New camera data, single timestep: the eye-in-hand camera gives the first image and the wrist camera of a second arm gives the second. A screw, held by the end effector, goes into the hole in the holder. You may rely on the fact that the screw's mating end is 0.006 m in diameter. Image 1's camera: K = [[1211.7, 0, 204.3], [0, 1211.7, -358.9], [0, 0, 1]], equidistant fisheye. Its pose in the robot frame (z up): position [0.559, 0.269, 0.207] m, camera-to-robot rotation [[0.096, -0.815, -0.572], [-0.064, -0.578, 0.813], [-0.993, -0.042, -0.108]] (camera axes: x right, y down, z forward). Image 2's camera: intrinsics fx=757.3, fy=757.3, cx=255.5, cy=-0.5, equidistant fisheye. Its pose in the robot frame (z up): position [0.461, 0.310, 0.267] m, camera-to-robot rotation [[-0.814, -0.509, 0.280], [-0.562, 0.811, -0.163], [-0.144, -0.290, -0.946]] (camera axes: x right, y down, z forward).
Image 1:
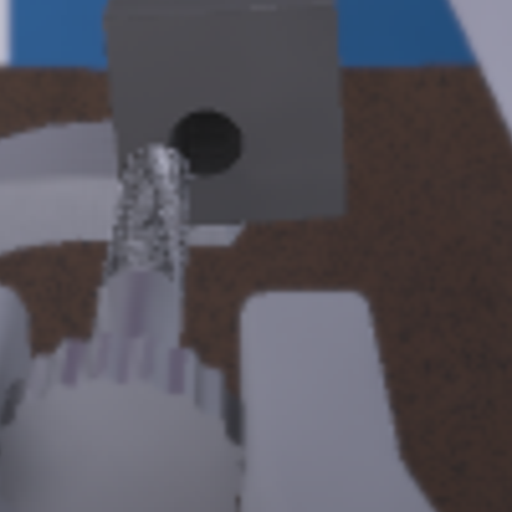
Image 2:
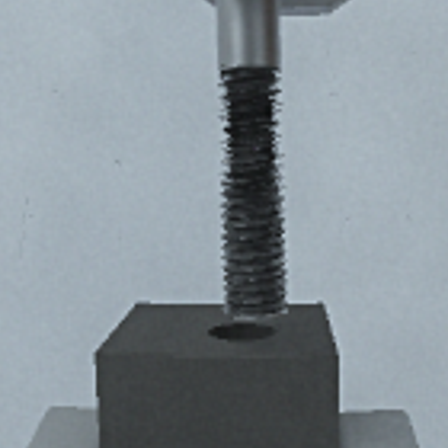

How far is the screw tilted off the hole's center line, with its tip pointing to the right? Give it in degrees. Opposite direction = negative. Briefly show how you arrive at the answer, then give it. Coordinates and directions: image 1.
Tip at (157, 174)
30 mm back along its center line: (133, 361)
If it were straight, that would be at (133, 365)
The difference has a component of 0.8 px to the left
At about 15.52 px/mm, that's 0.8 / 15.52 = 0.1 mm
Its rear end leans asin(0.1 / 30) = 0° that way
So: 0
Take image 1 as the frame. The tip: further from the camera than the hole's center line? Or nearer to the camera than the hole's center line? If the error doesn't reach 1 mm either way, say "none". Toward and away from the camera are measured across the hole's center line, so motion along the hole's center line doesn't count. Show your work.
Image 1: tip at (157, 174), hole at (206, 143)
Image 2: tip at (255, 313), hole at (242, 331)
Let g be the gap along the axis, d the offset away from image 1's camera, and s the offset to the right in image 1
s ≈ -4.1 mm
In image 1 it looks 2.9 mm out along the axis: 0.41 g + 0.91 d + 0.04 s = 2.9
In image 2 it looks 1.7 mm out along the axis: 0.97 g - 0.05 d + 0.25 s = 1.7
Solving: g = 2.9 mm, d = 2.1 mm
So: further
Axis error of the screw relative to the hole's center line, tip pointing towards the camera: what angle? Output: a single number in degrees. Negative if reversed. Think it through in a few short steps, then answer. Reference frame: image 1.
If it were straight, the screw would be seen about 26° from end-on
It's seen about 25° from end-on
Its rear end leans 26 - 25 = 1° nearer to the camera, so its tip points further from the camera
So: -1
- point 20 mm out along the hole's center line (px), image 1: (202, 251)
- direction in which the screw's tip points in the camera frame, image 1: [0.02, 0.00, 1.00]
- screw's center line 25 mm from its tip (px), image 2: (248, 38)
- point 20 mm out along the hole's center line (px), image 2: (239, 127)
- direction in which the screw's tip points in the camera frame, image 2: [0.03, 0.98, -0.17]
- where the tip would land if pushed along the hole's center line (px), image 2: (256, 343)
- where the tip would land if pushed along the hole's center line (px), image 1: (159, 160)
